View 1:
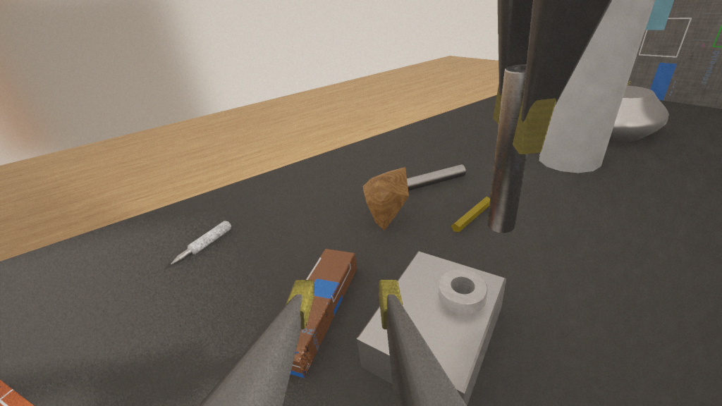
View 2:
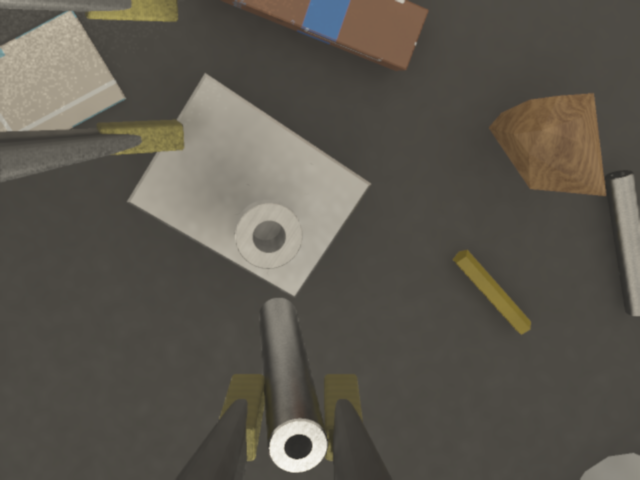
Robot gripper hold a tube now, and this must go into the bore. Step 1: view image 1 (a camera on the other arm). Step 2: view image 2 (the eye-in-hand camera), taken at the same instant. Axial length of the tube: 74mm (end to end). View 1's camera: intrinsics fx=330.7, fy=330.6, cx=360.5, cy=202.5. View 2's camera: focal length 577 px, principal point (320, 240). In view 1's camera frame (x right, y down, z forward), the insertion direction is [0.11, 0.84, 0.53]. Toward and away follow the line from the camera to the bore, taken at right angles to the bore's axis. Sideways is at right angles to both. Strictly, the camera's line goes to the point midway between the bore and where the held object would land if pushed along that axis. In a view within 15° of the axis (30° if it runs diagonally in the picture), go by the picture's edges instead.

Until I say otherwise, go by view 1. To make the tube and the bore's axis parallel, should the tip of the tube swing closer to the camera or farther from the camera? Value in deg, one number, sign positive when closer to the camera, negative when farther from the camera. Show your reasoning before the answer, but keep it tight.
Tip at (500, 224)
50 mm back along its center line: (514, 129)
If it were straight, that would be at (515, 127)
The difference has a component of 1.6 px closer to the camera
At about 0.86 px/mm, that's 1.6 / 0.86 = 1.9 mm
Its tail end leans asin(1.9 / 50) = 2° that way, so its tip points farther from the camera
So: 2
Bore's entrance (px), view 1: (462, 285)
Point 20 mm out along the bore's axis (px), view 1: (464, 258)
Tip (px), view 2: (278, 315)
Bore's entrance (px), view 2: (269, 236)
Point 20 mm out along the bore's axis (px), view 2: (273, 251)
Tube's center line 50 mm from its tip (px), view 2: (289, 390)
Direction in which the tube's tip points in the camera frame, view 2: [-0.13, -0.24, 0.96]
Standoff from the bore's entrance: 40.7 mm
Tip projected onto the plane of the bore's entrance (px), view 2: (268, 276)
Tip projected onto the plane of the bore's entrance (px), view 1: (492, 283)
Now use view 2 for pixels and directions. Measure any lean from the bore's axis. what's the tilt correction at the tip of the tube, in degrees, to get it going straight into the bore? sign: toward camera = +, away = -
+2°
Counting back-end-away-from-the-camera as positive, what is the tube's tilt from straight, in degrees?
-2 degrees
